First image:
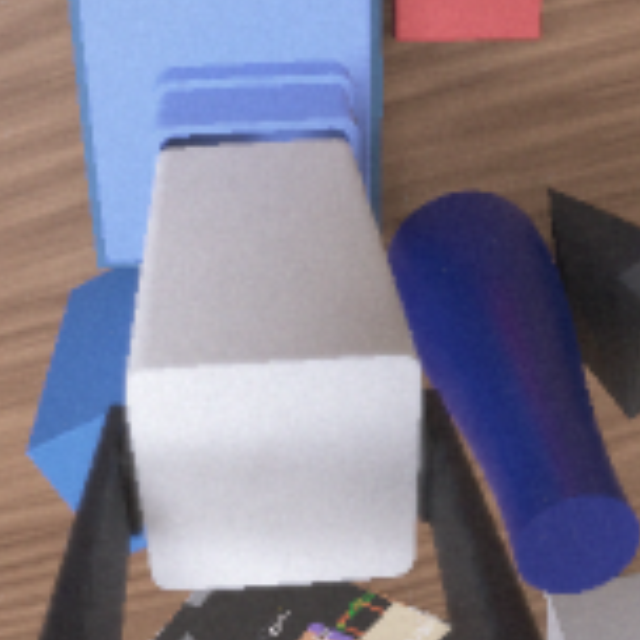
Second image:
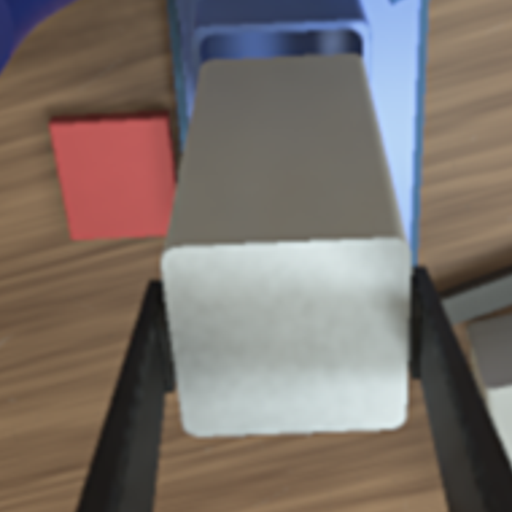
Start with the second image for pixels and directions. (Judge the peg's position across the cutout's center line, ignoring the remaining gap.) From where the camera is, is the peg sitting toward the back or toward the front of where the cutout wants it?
back
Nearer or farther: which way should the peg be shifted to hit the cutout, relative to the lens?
Nearer
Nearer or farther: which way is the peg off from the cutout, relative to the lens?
Farther
